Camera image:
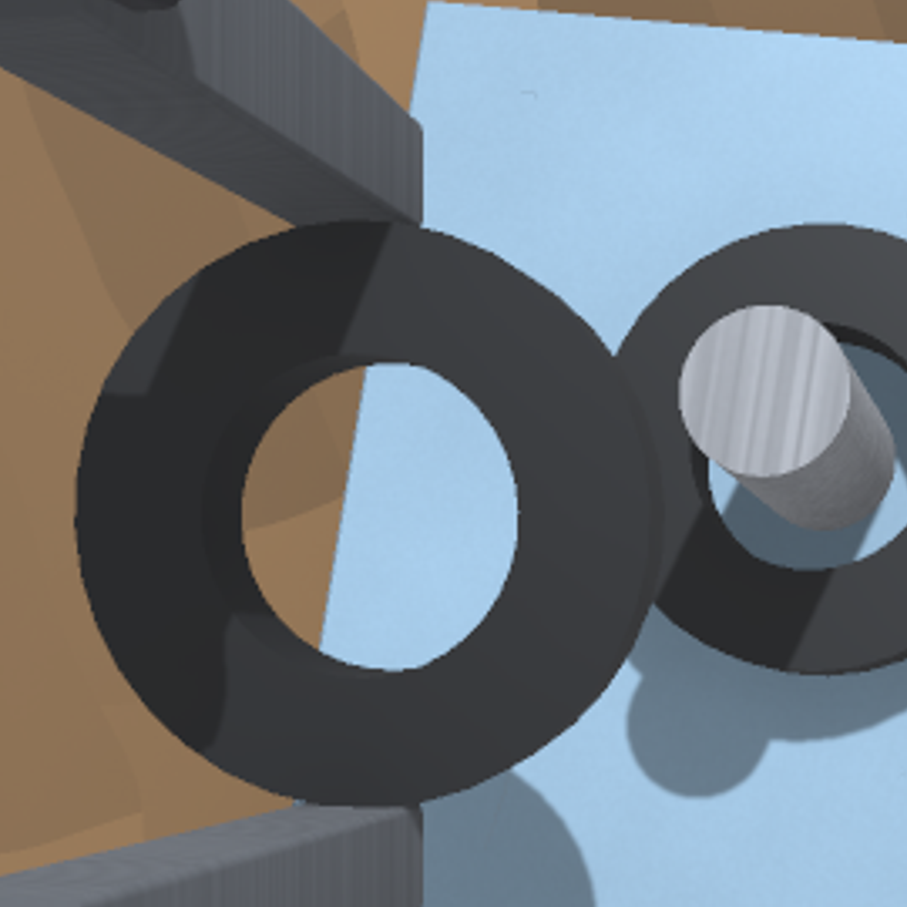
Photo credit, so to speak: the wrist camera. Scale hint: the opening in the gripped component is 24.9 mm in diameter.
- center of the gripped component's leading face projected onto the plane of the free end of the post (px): x=441, y=536
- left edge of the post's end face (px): x=679, y=393
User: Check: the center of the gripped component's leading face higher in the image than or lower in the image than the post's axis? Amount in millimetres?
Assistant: lower, 11.9 mm
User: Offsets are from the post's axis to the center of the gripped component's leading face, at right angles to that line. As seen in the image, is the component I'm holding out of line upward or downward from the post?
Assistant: downward
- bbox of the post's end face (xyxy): [679, 305, 850, 476]
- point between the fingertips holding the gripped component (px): x=364, y=518
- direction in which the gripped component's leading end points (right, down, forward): [0.09, -0.05, 0.99]
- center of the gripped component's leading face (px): x=390, y=517
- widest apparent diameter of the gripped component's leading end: 554 px
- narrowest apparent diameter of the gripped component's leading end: 538 px
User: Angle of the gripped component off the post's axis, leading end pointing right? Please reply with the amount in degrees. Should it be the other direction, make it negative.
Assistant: -5
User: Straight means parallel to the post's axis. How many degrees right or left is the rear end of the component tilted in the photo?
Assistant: 5° right.
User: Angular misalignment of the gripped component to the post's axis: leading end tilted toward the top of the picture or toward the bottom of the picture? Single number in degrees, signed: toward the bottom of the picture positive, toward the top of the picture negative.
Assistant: -7
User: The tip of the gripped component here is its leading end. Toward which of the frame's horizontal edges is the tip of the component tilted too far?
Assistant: Toward the top edge
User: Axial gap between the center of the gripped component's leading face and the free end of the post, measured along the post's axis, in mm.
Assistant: Can't tell exactly from nearly end-on: about 5 to 23 mm. A side view would help.
